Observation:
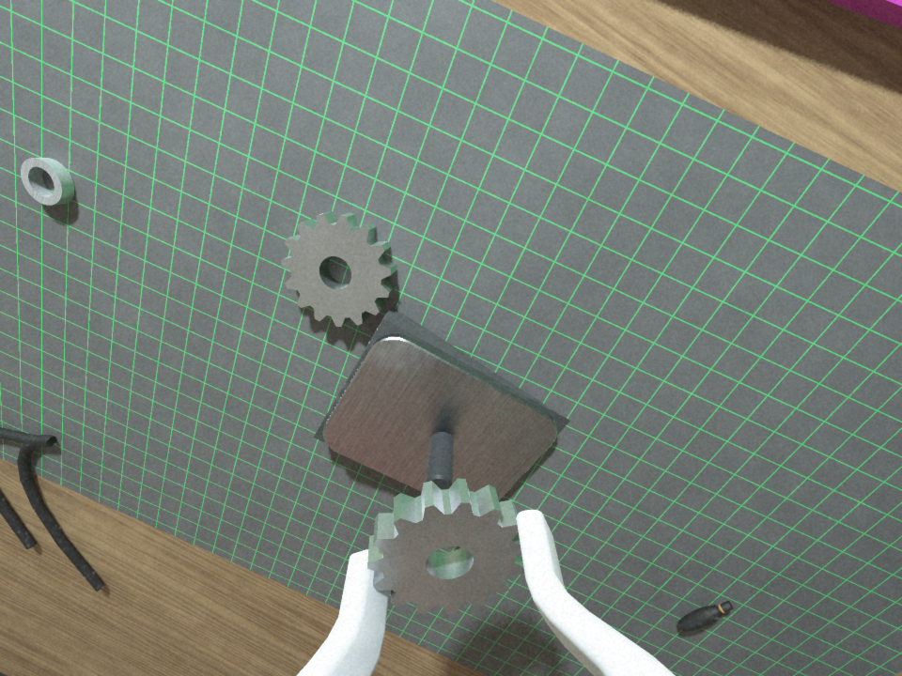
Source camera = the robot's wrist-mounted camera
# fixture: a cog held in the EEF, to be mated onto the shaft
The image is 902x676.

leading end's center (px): (446, 536)
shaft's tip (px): (438, 486)
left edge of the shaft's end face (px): (428, 485)
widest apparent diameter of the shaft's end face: 21 px
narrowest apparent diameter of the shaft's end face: 16 px
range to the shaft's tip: 17.2 cm
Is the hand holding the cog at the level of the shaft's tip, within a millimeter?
no
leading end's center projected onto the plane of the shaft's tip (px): (450, 457)
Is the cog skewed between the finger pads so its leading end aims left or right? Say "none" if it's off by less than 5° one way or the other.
left
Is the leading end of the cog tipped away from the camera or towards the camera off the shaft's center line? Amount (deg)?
2° away
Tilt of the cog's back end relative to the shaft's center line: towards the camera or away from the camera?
towards
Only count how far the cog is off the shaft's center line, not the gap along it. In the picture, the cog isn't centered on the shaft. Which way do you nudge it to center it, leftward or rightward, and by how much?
Leftward, 3.6 mm
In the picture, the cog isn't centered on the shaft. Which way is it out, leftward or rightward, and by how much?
Rightward, 3.6 mm
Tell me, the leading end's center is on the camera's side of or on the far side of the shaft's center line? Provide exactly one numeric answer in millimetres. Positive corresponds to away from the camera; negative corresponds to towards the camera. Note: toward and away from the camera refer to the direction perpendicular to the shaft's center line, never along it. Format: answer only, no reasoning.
-14.4
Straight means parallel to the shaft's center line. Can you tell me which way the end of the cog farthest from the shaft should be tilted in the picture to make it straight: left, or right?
Left
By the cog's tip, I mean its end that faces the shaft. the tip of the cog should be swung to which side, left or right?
right
